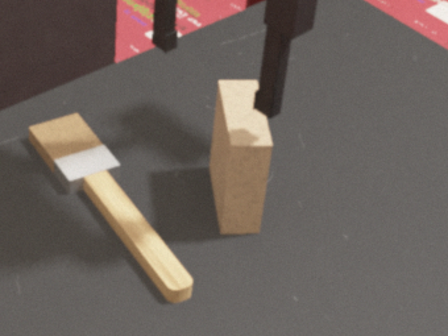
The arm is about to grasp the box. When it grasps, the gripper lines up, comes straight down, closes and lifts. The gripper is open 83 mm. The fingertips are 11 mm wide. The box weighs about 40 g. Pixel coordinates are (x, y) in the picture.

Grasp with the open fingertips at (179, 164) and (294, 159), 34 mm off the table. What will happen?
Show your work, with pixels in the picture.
Way in: clear.
The fingers overlap it by 46 mm from their tips.
Width at the pads: 27 mm
Once gripped, the pads press on it head-on.
Weight: about 40 g
Center of mass: (238, 156), 1 mm horizontally from the middle of where it's gripped
The pads can hold that.
Answer: It's held firmly, and lifts cleanly.
